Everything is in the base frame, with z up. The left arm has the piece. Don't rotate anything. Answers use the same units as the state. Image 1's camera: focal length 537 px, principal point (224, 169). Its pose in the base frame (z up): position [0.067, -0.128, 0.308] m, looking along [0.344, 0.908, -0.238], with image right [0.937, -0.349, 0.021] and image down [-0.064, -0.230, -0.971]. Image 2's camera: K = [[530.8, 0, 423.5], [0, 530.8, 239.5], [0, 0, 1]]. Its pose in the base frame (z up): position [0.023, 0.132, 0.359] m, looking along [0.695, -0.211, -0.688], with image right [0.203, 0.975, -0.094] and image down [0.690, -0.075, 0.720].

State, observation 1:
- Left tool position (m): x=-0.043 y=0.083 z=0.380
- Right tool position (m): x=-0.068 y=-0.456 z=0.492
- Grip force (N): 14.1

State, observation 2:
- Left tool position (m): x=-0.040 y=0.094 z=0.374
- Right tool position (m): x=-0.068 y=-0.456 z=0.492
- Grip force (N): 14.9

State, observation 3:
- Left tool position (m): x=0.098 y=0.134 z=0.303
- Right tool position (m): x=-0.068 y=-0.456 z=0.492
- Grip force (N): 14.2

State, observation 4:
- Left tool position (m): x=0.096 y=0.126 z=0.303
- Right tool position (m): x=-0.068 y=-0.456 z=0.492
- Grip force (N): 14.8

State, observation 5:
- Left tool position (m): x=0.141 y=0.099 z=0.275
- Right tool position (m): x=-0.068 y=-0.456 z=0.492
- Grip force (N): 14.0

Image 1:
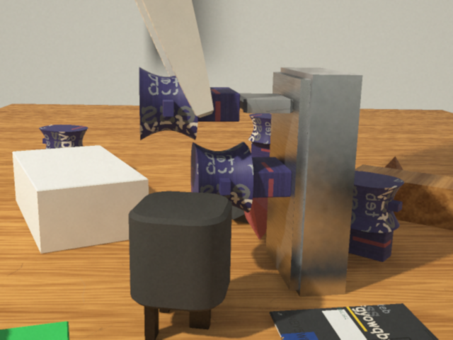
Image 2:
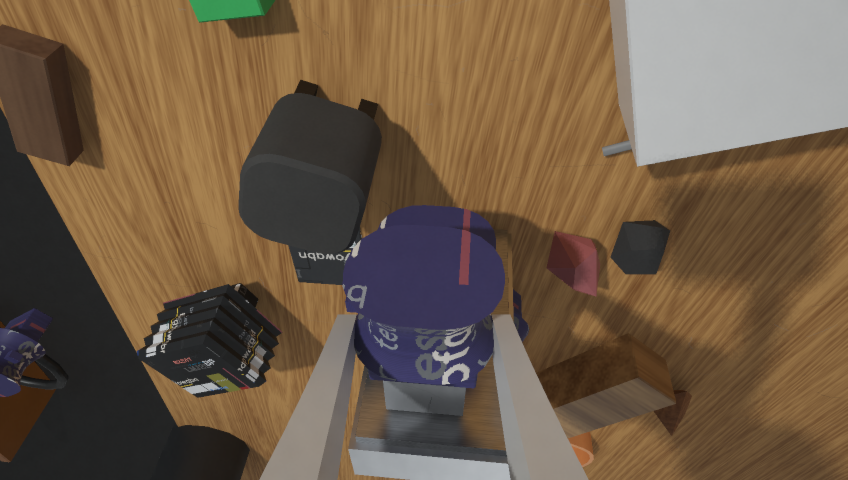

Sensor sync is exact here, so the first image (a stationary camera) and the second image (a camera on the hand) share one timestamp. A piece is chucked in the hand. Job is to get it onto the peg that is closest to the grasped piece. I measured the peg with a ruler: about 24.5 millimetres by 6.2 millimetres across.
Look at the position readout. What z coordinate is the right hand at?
0.492
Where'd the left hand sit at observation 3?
x=0.098 y=0.134 z=0.303
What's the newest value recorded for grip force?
14.0 N
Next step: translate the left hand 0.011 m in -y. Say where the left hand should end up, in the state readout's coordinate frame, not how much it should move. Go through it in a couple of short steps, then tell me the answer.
Now at x=0.141 y=0.099 z=0.275
Move by x=0.000 y=-0.011 z=0.000
x: 0.141 + 0.000 = 0.141
y: 0.099 - 0.011 = 0.088
z: 0.275 + 0.000 = 0.275
Answer: x=0.141 y=0.088 z=0.275
